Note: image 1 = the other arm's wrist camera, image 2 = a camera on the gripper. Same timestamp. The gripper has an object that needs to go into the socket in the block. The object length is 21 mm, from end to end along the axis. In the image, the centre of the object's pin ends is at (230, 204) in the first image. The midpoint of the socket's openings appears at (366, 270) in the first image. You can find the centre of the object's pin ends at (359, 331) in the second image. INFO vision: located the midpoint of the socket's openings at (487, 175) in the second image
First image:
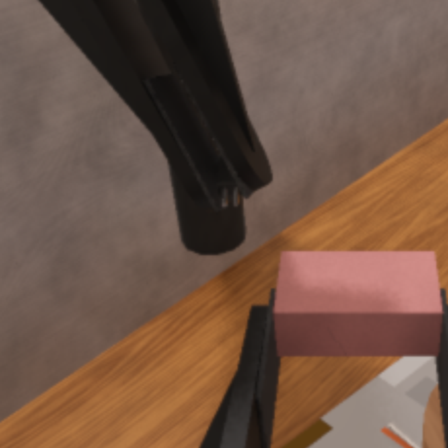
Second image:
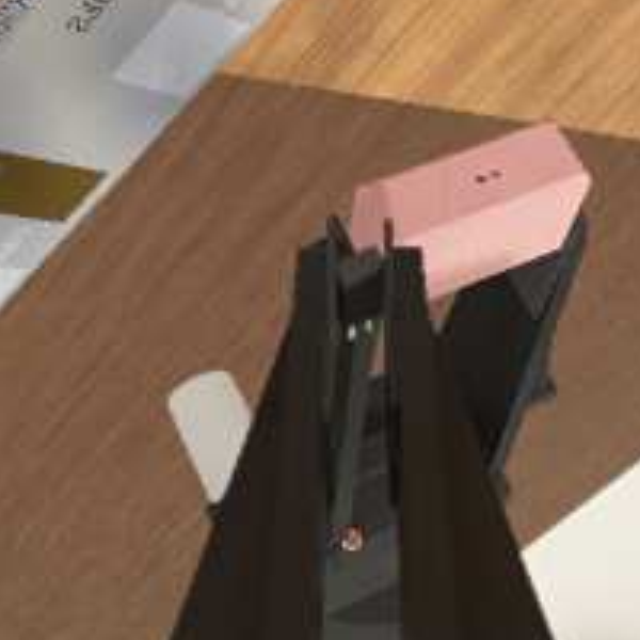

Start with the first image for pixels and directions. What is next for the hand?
Tilt the object's back end 6 degrees to the right, pivoting on its tip. Move the object 32.5 mm to the right and 12.6 mm away from the viewer. Then push it straight in.
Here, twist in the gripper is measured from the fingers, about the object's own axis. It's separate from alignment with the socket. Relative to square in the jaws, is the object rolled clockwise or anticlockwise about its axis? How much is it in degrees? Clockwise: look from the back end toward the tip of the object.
Can't tell exactly from this view: somewhere between 14 degrees anticlockwise and 49 degrees anticlockwise. A closer look or another angle would help.
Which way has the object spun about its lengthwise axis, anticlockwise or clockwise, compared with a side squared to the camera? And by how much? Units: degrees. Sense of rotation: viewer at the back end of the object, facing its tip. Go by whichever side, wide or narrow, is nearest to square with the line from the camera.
Hard to tell from this view: probably between 43 degrees clockwise and 5 degrees clockwise. I'd look again from closer, or from another side.
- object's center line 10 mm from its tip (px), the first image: (231, 181)
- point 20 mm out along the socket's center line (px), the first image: (365, 222)
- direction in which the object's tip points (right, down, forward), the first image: [0.10, 0.65, -0.76]
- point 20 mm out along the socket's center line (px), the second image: (513, 97)
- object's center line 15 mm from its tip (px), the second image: (359, 284)
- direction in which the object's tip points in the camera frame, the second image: [0.00, 0.48, 0.88]
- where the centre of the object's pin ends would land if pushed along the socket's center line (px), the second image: (358, 337)
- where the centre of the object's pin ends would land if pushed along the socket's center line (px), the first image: (228, 209)
